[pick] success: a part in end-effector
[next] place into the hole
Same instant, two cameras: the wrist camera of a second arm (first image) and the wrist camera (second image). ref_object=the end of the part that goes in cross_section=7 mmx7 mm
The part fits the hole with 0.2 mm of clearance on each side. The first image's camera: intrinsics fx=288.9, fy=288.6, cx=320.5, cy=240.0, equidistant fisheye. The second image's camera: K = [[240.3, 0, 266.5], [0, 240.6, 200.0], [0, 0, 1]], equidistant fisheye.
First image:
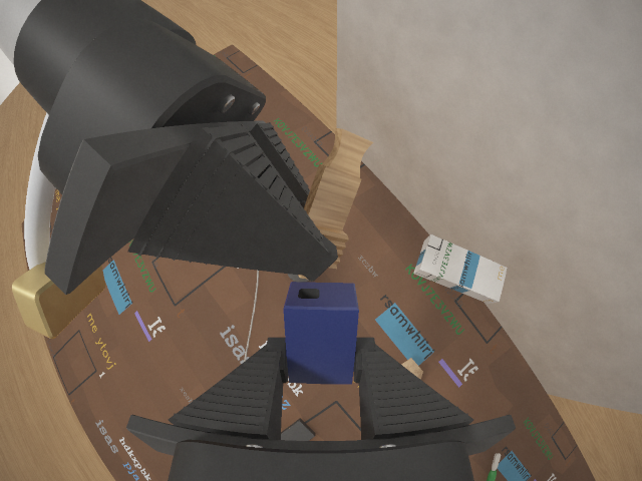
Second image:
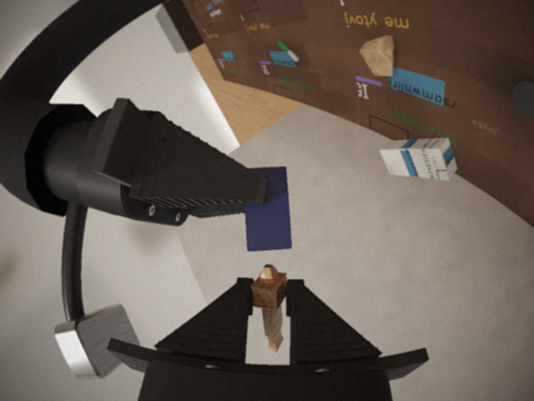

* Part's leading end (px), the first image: [302, 276]
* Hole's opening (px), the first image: [308, 293]
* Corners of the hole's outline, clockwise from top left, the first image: [299, 288], [319, 288], [319, 298], [297, 298]
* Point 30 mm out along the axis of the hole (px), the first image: [308, 210]
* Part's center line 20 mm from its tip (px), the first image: [322, 222]
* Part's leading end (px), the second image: [268, 265]
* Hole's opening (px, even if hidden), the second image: [268, 249]
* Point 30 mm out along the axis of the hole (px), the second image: [272, 312]
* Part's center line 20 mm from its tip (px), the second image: [271, 302]
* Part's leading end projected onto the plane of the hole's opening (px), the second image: [267, 249]
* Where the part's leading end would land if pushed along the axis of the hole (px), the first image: [303, 294]
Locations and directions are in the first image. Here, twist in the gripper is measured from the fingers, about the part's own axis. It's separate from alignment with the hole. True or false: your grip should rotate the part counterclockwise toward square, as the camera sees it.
False
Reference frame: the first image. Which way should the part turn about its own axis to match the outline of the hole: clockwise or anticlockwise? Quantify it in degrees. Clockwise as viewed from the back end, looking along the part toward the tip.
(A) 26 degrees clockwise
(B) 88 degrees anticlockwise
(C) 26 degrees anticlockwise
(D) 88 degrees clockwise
A
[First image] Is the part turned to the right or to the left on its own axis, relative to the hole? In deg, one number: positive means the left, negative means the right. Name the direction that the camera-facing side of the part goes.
-26
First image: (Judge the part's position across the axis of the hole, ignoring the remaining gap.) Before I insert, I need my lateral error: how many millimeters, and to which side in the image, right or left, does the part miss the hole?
2.0 mm, left
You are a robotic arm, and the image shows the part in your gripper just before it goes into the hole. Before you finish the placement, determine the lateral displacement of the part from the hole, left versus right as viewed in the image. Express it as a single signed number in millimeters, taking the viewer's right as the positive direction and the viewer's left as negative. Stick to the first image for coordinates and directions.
-2.0 mm
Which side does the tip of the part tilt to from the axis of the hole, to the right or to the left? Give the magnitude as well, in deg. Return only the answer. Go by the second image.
2 degrees left
